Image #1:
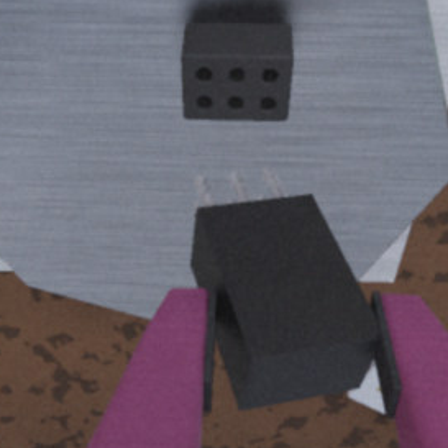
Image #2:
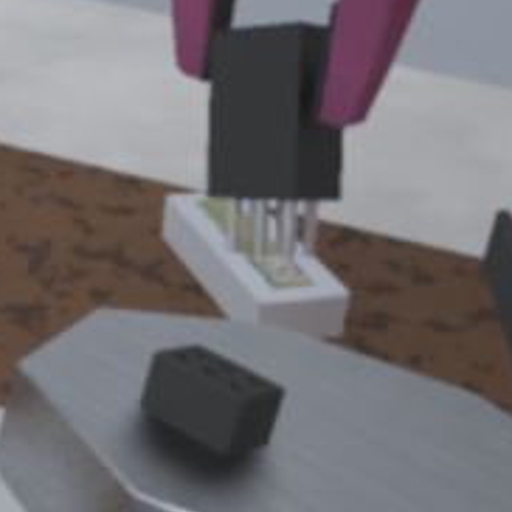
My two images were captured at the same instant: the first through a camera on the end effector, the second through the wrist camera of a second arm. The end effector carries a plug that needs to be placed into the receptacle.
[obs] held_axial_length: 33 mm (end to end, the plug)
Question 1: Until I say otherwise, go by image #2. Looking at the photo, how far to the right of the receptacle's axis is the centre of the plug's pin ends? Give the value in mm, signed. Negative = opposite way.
2.2

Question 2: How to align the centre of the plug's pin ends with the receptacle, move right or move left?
Left

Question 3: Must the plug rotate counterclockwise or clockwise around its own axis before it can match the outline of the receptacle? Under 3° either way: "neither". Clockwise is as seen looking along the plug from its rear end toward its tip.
Counterclockwise

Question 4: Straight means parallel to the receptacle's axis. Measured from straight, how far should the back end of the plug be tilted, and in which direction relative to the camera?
9°, toward the camera

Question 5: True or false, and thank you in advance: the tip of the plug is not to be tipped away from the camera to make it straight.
False

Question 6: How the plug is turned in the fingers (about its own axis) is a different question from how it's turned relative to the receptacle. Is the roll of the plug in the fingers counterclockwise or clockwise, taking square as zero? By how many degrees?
6° clockwise

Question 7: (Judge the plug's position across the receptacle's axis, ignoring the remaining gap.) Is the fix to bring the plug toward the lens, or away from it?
Toward the lens, 3.7 mm.

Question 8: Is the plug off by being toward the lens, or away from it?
Away from the lens, 3.7 mm.

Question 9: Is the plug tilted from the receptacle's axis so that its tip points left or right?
Right
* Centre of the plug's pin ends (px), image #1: [232, 189]
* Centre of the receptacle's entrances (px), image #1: [236, 90]
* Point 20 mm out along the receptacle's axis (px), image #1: [233, 176]
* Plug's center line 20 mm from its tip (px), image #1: [275, 293]
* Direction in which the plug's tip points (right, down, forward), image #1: [-0.25, -0.77, 0.59]
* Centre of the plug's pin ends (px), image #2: [271, 254]
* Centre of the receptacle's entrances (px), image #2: [220, 369]
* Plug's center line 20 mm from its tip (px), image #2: [275, 119]
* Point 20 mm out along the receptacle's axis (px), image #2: [258, 243]
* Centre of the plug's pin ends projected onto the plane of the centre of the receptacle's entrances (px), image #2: [236, 366]
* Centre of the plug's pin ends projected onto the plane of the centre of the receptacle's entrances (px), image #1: [234, 113]
